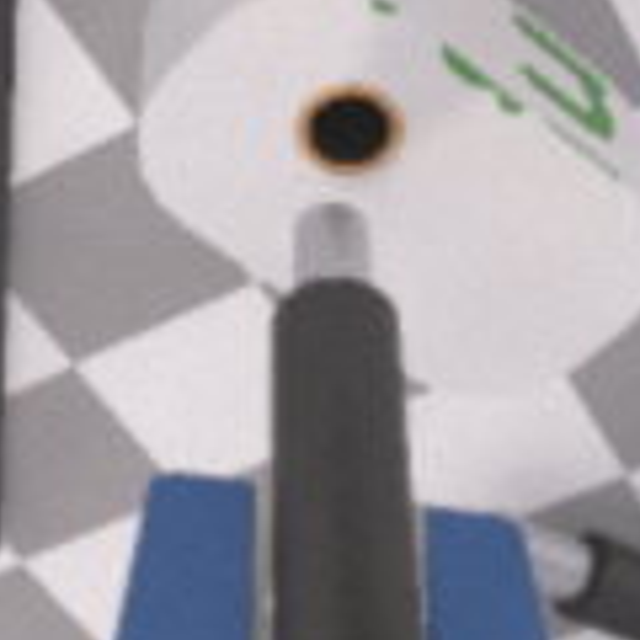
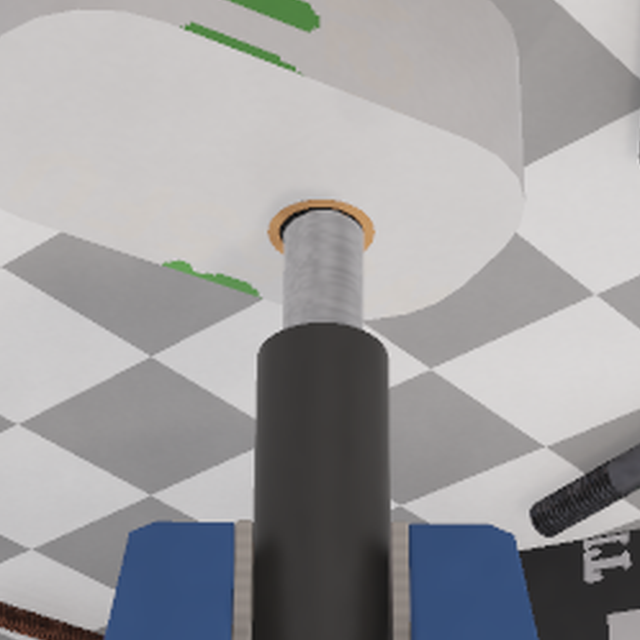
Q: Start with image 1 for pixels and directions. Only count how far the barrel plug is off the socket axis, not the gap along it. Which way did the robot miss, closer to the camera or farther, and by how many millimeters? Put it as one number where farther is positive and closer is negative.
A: +5.4 mm
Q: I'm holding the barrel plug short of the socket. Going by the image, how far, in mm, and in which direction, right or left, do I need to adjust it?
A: 1.6 mm, right
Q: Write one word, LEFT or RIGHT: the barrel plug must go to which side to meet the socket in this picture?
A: RIGHT
